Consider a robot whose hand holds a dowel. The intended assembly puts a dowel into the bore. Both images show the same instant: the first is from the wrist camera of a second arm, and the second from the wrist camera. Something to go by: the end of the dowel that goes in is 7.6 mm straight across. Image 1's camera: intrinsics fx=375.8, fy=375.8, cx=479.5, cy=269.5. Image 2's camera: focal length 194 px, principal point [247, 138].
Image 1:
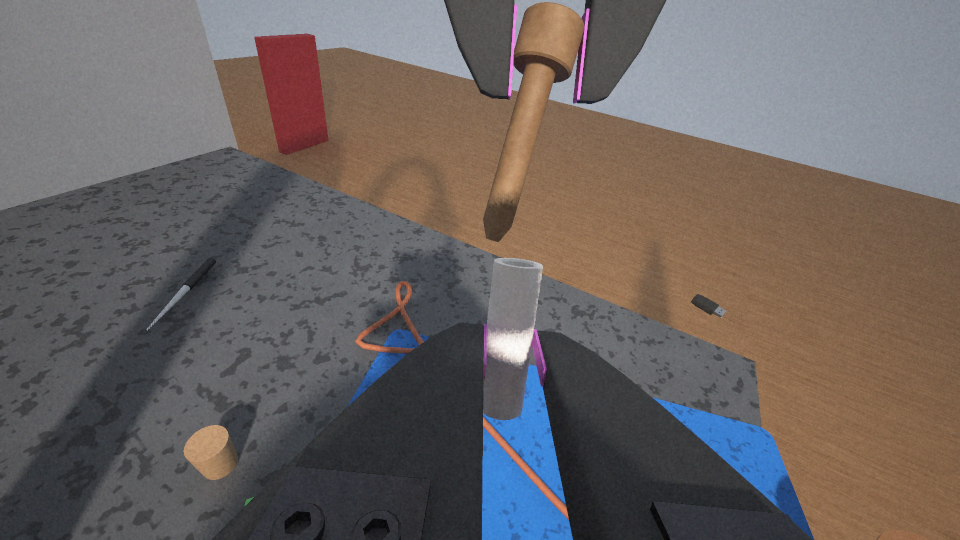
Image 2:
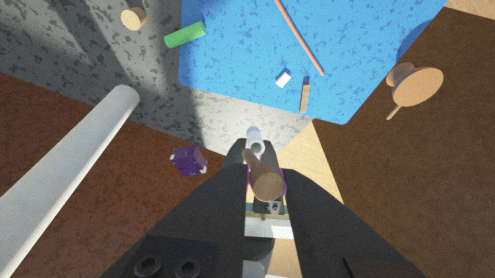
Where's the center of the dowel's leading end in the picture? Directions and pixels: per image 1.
[492, 240]
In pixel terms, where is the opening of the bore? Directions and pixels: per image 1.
[518, 262]
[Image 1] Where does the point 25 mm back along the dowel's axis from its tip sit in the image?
[519, 142]
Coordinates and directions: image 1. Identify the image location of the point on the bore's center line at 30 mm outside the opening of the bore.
[534, 143]
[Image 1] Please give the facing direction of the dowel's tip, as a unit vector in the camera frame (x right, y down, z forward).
[-0.27, 0.96, 0.12]
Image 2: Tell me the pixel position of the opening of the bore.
[256, 148]
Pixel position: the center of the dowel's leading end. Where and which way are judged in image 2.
[245, 151]
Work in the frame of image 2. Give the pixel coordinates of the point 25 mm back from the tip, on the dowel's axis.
[254, 163]
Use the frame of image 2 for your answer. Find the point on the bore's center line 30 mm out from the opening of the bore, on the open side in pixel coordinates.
[259, 166]
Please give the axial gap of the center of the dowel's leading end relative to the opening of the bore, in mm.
5.3
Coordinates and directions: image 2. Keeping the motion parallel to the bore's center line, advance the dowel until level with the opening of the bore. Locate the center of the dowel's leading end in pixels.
[245, 148]
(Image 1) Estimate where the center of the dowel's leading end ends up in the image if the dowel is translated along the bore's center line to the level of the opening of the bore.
[490, 260]
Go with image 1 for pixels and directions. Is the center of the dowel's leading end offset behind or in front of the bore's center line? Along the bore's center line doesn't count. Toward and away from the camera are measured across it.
in front
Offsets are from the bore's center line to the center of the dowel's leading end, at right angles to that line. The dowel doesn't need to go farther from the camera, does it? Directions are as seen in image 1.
Yes, it does.
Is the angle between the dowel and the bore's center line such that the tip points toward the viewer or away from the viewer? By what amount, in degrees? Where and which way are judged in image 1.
6° toward
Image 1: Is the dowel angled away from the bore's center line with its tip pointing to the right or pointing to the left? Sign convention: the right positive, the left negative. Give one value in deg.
-9
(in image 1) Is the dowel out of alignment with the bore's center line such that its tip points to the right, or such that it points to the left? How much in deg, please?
9° left
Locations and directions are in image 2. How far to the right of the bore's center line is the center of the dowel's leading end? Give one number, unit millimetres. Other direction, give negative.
-7.6
